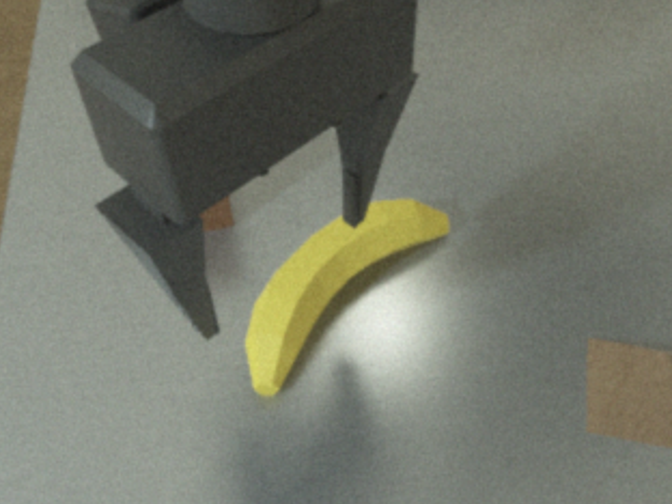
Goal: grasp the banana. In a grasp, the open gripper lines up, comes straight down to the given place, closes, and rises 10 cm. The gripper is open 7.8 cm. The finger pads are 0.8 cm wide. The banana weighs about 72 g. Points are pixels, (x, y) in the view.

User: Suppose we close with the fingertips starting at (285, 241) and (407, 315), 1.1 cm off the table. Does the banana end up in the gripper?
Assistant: Yes
